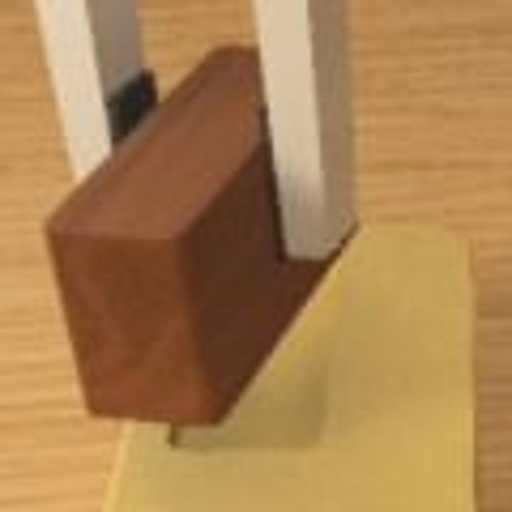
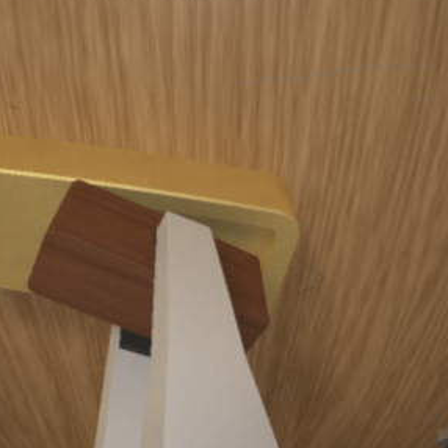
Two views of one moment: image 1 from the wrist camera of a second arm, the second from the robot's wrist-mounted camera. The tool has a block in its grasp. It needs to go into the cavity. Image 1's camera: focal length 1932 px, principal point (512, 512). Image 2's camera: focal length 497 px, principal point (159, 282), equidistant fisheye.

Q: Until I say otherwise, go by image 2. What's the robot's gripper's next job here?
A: Tilt the block's tail end 5.1° away from the camera, pivoting on its leading end. Roll it 16.7° counterclockwise, as seen from its tail end. Shift the block 4.5 mm right and 3.0 mm away from the camera. Then guide it straight in.
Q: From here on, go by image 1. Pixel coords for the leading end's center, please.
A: (232, 313)
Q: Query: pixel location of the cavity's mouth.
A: (260, 338)
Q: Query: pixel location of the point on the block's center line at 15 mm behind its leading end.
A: (214, 210)
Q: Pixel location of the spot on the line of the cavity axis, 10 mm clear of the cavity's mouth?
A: (255, 273)
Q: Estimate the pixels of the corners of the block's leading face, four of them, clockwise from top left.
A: (243, 215), (364, 222), (220, 430), (80, 417)
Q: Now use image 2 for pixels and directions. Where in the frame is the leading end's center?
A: (157, 245)
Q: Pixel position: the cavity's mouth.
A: (174, 241)
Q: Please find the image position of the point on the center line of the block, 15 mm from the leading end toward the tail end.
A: (152, 277)
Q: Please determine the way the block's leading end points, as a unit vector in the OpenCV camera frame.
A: [0.07, -0.59, 0.81]
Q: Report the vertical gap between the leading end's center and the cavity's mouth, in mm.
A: 6.6
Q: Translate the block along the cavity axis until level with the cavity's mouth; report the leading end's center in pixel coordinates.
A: (159, 230)
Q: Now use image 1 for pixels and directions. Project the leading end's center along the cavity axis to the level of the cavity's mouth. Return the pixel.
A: (236, 356)
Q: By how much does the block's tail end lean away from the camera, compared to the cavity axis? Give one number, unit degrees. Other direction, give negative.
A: 0.8
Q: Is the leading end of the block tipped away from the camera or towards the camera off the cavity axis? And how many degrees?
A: 0.8° towards
